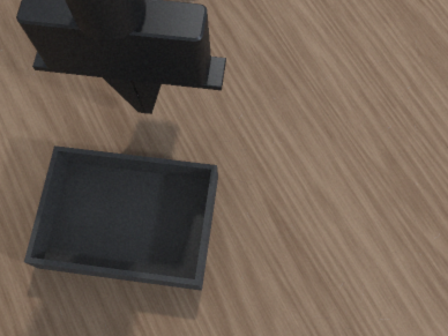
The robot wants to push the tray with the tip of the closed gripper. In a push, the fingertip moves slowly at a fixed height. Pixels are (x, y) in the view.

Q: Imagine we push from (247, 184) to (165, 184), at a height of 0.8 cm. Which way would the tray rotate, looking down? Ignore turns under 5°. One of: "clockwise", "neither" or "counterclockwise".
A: counterclockwise
